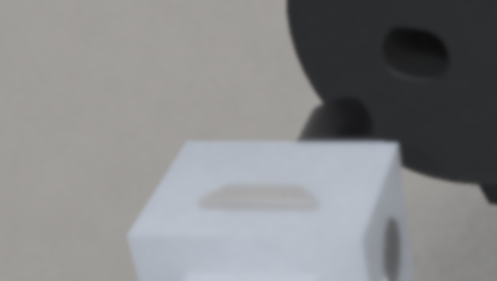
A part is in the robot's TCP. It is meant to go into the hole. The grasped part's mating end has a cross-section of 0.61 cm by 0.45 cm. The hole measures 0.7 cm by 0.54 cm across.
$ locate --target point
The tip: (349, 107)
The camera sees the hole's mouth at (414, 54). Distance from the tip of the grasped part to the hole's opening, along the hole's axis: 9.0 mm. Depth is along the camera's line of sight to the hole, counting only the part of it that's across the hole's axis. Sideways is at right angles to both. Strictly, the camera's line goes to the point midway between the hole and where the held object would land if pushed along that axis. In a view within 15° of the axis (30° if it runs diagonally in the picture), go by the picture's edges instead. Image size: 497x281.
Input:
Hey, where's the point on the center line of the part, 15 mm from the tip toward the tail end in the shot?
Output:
(310, 192)

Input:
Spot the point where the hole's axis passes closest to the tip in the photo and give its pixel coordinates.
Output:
(381, 95)

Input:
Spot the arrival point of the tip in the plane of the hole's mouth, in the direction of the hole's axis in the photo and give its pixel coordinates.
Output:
(383, 66)

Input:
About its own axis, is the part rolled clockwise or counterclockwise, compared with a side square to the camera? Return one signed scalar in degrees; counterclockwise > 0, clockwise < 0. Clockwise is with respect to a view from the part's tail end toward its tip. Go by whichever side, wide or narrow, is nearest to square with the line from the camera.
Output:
28

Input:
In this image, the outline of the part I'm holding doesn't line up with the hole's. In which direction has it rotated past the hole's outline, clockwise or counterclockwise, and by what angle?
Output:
Counterclockwise, 4°.

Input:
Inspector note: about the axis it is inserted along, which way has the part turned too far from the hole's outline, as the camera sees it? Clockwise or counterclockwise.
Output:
counterclockwise

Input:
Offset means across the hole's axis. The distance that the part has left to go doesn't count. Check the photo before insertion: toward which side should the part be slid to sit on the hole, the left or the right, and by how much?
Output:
The right, 2 mm

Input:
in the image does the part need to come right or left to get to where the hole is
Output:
right

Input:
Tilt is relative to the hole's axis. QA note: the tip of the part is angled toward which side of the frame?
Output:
Left

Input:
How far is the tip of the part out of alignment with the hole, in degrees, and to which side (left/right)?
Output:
8 degrees, left

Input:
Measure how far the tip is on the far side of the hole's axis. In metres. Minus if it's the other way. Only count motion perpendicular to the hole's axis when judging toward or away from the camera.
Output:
0.004

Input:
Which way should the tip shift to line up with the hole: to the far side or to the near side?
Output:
near side
